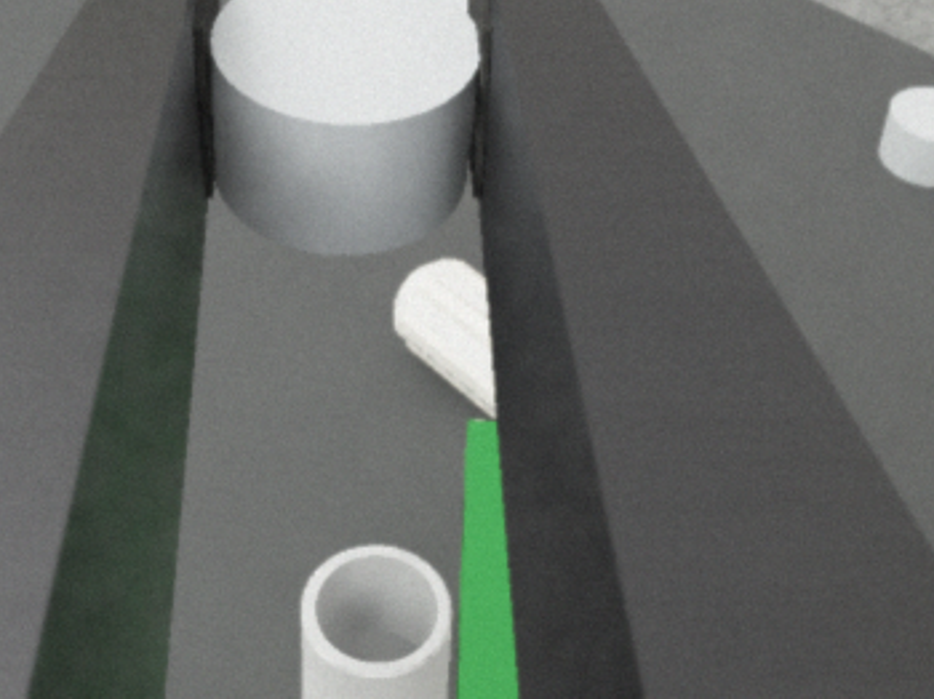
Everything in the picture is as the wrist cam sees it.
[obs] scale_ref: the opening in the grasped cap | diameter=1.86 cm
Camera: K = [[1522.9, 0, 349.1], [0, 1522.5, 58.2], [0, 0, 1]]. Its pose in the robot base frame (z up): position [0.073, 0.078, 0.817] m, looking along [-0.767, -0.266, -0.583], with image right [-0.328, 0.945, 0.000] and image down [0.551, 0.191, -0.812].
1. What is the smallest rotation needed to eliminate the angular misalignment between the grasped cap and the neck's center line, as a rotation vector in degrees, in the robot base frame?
[2, 0, 0]

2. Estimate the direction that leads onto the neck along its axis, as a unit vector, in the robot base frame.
[0.00, 0.00, -1.00]

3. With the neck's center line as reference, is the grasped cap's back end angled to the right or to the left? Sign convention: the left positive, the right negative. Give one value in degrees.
-2

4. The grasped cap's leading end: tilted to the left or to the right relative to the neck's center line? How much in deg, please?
left, 2 deg

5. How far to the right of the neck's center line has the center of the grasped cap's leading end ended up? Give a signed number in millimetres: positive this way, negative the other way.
-4

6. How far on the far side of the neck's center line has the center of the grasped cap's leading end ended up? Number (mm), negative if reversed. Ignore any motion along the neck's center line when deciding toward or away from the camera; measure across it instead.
0
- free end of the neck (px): [376, 607]
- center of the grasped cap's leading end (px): [340, 169]
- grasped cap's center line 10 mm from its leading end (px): [344, 78]
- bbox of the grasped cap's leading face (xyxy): [215, 92, 466, 257]
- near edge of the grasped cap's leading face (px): [338, 257]
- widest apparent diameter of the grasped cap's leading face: 251 px
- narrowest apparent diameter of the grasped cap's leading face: 165 px
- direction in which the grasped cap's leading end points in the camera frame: [-0.04, 0.80, 0.60]
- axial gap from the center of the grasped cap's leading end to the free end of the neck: 64 mm
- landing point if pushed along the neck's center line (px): [342, 609]
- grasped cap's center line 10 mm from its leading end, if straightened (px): [340, 76]
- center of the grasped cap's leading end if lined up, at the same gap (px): [384, 167]
